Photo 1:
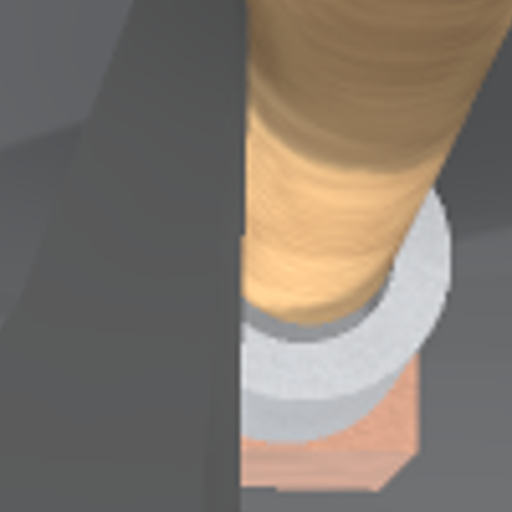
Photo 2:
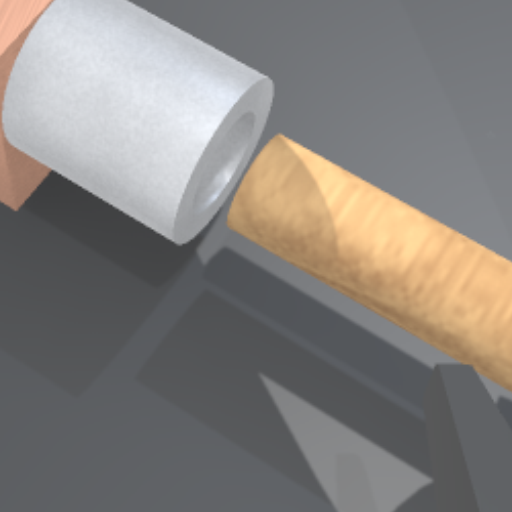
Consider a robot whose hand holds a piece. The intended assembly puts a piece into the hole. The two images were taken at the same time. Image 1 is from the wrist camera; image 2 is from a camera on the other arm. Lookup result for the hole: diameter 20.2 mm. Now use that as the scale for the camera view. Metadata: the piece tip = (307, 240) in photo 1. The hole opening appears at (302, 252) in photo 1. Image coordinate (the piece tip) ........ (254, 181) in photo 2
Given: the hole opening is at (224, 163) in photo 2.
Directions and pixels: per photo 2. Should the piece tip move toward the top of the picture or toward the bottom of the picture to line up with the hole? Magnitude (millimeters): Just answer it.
0.0 mm
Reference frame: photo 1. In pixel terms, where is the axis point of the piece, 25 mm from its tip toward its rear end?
(325, 180)
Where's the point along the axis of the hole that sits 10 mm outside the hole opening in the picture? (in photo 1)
(308, 231)
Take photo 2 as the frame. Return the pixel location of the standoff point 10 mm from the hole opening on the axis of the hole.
(272, 191)
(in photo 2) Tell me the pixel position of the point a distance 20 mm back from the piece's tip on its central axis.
(354, 238)
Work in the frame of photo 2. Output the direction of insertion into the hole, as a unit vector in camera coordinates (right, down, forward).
[-0.83, -0.52, 0.20]
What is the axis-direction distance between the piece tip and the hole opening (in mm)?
6.4 mm
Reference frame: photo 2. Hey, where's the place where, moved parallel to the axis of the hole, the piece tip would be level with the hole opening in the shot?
(223, 163)
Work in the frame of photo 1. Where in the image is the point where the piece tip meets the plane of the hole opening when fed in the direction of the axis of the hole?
(303, 253)
